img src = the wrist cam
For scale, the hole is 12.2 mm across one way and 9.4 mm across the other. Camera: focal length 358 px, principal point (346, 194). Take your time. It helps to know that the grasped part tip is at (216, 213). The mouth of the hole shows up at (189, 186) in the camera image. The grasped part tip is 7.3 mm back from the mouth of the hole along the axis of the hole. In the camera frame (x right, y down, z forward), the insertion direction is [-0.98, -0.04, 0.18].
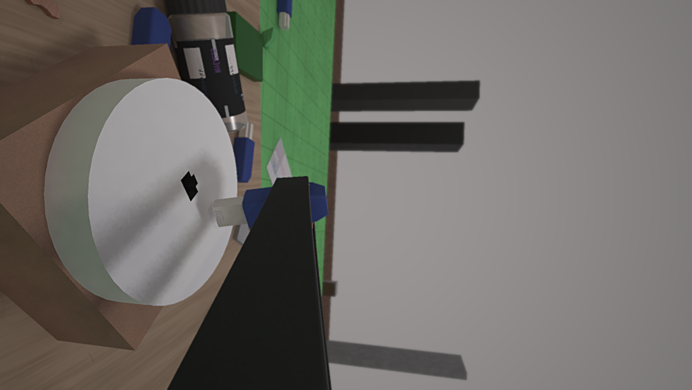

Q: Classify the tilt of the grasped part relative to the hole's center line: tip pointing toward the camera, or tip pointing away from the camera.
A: toward
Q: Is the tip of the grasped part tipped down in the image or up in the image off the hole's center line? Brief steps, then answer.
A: Tip at (216, 213)
50 mm back along its center line: (320, 201)
If it were straight, that would be at (317, 218)
The difference has a component of 17.3 px up in the image
At about 2.14 px/mm, that's 17.3 / 2.14 = 8.1 mm
Its rear end leans asin(8.1 / 50) = 9° that way, so its tip points down in the image
=> down
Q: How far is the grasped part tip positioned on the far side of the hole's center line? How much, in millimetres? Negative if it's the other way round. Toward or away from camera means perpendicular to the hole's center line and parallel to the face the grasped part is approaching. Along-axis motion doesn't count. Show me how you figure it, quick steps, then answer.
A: Tip at (216, 213), hole at (189, 186)
Gap along the axis ≈ 7.3 mm
Pushed straight in, it lands at (202, 212)
Its miss has a component of 14.2 px away from the camera
Scale that way ≈ 1.26 px/mm
Offset = 14.2 / 1.26 = 11.3 mm
=> +11.3
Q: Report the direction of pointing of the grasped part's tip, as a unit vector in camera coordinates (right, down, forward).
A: [-0.99, 0.12, -0.02]
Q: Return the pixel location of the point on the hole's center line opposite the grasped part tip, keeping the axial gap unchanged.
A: (204, 186)
